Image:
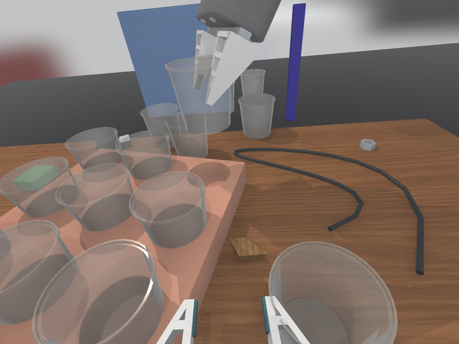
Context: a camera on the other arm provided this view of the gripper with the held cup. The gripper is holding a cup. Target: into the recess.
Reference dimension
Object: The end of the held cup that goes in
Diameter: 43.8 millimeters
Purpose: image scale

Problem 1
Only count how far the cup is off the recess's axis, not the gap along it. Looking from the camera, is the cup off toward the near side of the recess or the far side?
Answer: Far side

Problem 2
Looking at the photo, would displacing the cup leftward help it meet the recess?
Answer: Yes

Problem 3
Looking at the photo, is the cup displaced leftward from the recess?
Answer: No
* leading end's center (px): [208, 124]
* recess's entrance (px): [208, 173]
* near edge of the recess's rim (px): [210, 187]
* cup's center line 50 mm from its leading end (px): [200, 69]
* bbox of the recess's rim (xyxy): [186, 161, 229, 187]
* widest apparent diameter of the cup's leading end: 45 px
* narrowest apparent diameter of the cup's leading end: 18 px
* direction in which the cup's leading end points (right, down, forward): [0.08, 0.80, 0.59]
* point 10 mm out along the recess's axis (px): [207, 166]
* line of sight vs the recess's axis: 54 degrees
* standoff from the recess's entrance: 50.2 mm
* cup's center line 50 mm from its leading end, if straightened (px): [200, 69]
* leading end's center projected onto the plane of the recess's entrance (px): [214, 166]
